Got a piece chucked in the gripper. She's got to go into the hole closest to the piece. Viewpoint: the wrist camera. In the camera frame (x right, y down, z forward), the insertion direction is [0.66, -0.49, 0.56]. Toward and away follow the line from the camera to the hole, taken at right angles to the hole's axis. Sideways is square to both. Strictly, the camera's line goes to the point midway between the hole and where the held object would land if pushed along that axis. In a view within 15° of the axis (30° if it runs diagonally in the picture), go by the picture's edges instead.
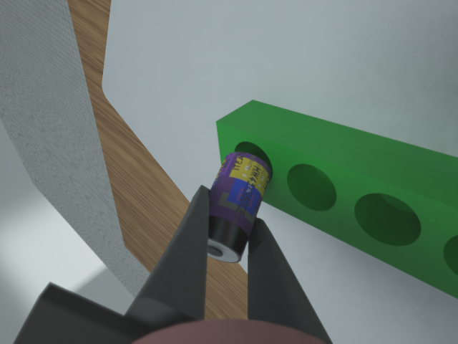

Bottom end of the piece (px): (247, 167)
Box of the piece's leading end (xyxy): [224, 151, 271, 182]

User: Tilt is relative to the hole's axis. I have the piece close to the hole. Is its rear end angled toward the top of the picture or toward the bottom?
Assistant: Bottom
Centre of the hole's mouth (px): (252, 163)
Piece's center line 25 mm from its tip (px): (234, 198)
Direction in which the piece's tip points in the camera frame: [0.35, -0.78, 0.52]

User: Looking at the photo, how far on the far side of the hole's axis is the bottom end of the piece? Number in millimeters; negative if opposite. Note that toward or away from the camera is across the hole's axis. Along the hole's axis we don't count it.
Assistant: -1.3
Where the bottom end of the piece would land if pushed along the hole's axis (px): (253, 162)
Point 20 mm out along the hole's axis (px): (233, 178)
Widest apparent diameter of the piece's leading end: 49 px
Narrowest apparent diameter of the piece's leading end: 27 px
